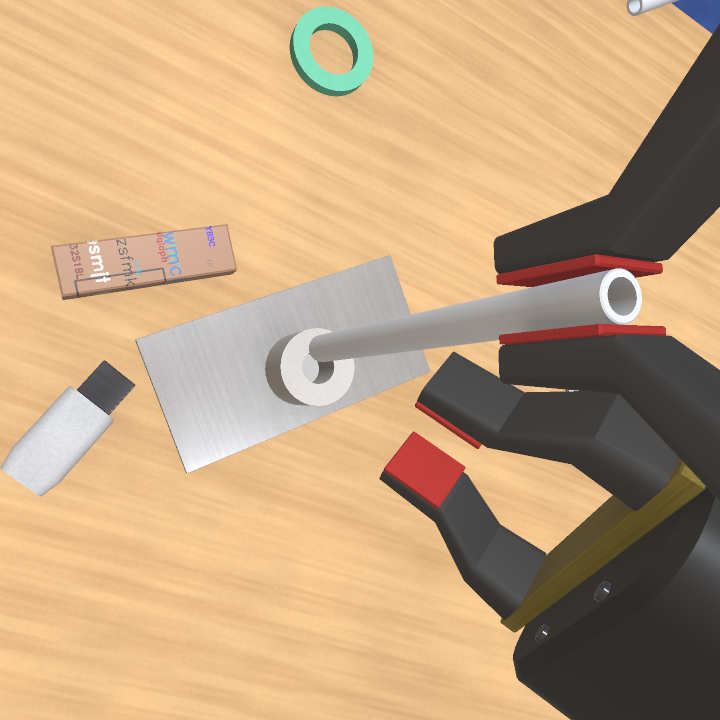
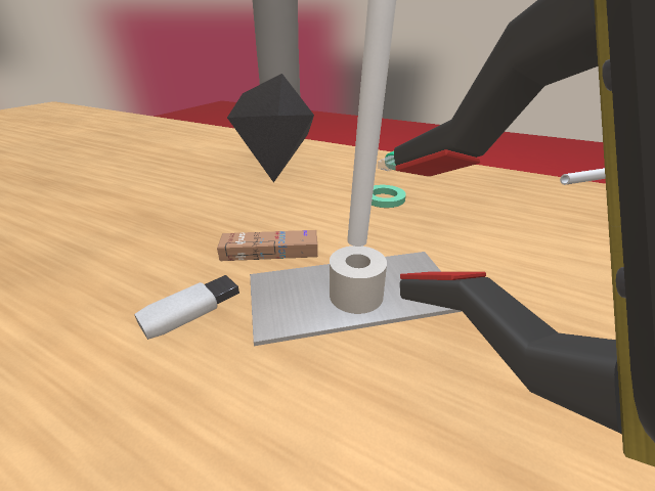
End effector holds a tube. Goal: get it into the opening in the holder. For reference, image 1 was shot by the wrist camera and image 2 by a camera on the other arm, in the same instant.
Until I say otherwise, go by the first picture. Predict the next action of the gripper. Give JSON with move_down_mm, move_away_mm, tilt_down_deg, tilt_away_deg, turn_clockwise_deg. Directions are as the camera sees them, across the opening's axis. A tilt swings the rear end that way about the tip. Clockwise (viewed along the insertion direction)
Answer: {"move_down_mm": 5.5, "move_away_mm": 0.2, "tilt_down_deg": 0, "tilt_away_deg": -3, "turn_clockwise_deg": 0}
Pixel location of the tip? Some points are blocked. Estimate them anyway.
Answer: [321, 348]
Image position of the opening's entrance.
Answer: [318, 366]
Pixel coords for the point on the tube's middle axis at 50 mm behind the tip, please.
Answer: [398, 335]
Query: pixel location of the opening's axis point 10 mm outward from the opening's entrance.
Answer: [328, 365]
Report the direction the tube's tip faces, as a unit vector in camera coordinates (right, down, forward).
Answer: [-0.42, 0.05, 0.90]
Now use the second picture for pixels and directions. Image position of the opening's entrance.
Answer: [358, 260]
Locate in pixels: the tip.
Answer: [357, 241]
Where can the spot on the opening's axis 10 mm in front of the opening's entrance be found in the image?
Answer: [359, 241]
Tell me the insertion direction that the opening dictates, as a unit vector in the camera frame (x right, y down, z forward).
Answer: [0.00, 0.84, 0.54]
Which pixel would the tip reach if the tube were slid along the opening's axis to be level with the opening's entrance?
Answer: [356, 253]
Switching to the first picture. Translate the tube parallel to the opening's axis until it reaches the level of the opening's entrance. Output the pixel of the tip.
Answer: [315, 349]
